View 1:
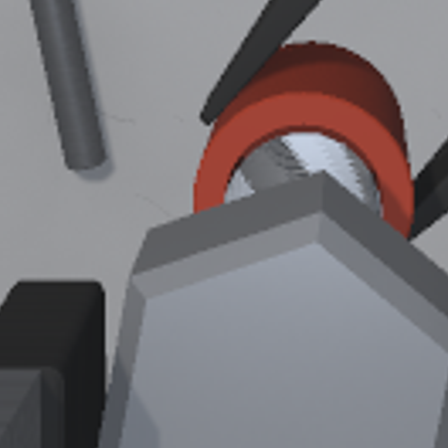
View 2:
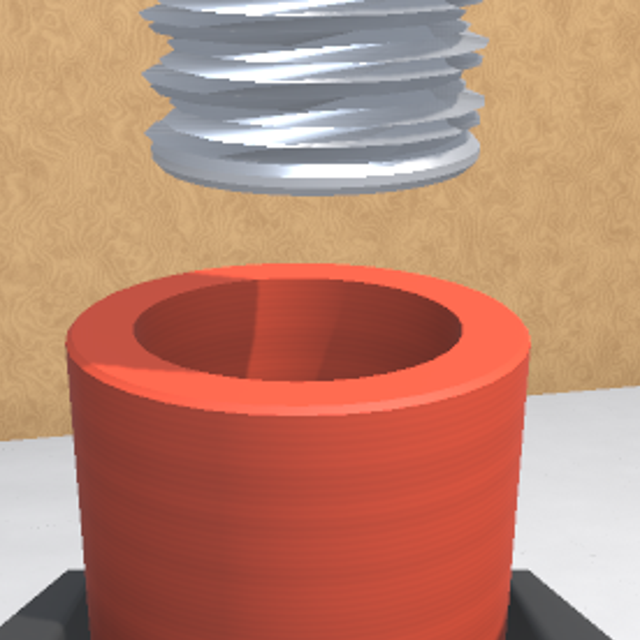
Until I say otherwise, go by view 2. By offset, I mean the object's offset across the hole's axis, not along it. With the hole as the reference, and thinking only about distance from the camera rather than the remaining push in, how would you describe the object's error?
Closer to the camera than the target
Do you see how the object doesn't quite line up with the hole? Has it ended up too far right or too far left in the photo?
It's ended up too far right.
